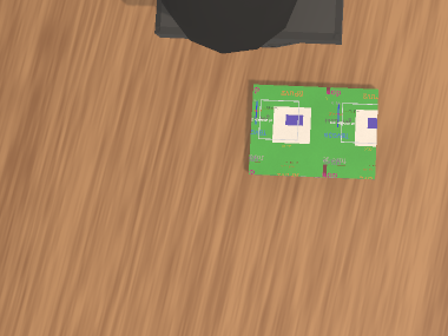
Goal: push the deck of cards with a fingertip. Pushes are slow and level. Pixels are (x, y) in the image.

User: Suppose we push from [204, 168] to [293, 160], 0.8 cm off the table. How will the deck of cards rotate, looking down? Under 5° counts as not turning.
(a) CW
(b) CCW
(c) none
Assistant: b
